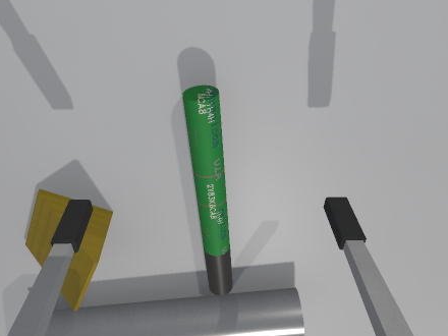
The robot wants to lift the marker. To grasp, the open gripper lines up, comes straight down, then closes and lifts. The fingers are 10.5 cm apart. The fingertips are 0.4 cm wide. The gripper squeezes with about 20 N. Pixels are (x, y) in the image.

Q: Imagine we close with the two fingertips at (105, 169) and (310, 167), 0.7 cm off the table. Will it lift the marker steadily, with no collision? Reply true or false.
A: true
